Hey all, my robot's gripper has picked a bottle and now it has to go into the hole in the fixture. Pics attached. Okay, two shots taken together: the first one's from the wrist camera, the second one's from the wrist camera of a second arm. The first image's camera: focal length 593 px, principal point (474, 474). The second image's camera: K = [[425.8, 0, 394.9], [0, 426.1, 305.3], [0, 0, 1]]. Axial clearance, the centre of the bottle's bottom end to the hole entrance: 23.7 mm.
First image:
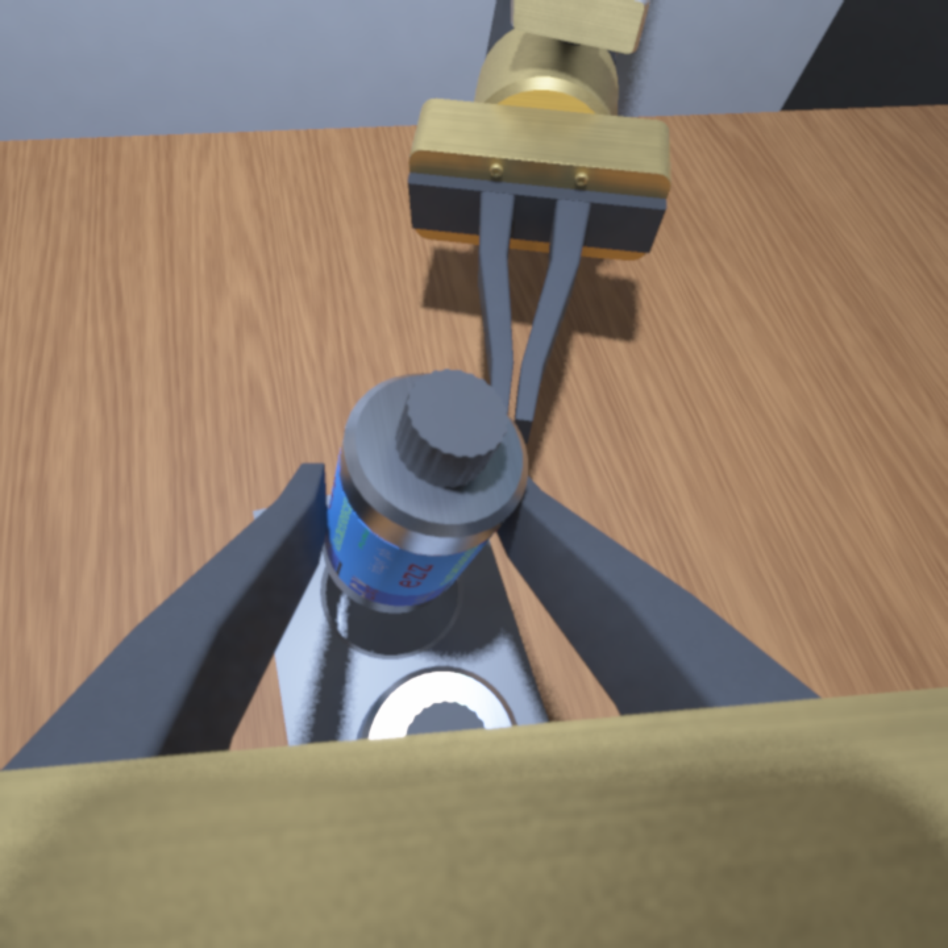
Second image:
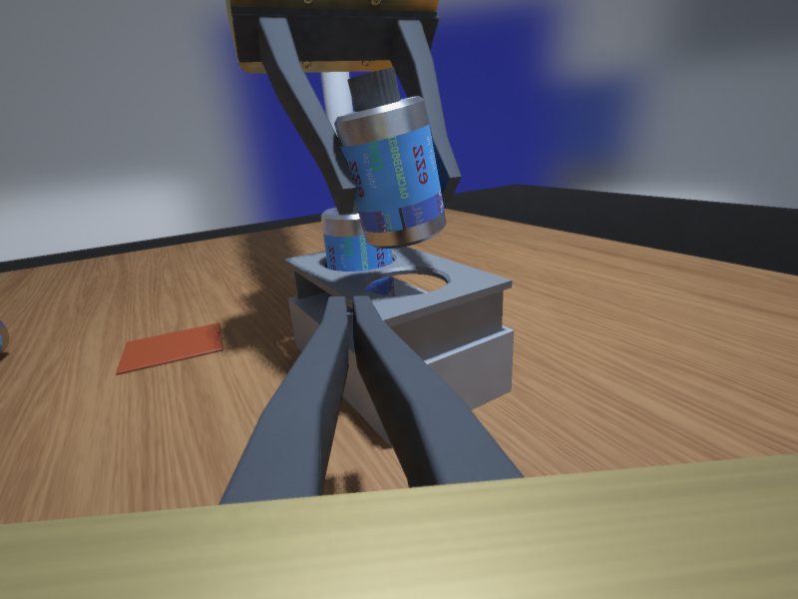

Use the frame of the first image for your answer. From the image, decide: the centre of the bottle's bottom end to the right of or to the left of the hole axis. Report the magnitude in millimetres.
0.2 mm left
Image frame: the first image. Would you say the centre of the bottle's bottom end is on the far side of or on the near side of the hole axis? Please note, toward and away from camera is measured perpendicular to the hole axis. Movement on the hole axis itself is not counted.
Far side
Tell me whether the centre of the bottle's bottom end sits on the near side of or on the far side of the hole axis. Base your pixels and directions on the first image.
Far side
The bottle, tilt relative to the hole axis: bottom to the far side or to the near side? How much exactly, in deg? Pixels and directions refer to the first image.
1° to the near side
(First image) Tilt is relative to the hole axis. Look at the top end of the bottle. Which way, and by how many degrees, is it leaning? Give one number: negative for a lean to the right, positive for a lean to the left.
-10°
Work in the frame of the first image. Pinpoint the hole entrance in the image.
(393, 586)
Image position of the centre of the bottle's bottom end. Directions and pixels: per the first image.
(392, 546)
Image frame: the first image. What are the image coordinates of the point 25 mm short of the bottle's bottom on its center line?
(410, 508)
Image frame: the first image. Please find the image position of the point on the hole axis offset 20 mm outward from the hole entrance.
(393, 565)
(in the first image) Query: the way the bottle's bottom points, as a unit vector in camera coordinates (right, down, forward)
[-0.29, 0.47, 0.83]
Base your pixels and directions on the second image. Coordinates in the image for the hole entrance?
(405, 279)
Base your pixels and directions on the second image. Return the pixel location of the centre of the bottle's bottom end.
(406, 234)
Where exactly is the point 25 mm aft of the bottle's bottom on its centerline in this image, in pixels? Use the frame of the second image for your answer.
(394, 180)
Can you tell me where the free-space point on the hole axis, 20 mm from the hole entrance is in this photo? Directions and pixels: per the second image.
(403, 240)
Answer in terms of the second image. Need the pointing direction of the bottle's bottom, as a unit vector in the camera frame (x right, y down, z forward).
[0.22, 0.87, 0.44]
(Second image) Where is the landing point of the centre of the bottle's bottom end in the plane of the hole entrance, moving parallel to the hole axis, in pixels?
(409, 282)
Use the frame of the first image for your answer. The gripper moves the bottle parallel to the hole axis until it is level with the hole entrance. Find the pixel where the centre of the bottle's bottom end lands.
(392, 572)
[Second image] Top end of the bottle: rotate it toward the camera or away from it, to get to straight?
Away
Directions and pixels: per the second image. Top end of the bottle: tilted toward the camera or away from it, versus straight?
Toward
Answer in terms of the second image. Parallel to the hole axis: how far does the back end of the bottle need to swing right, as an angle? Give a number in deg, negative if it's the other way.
+9
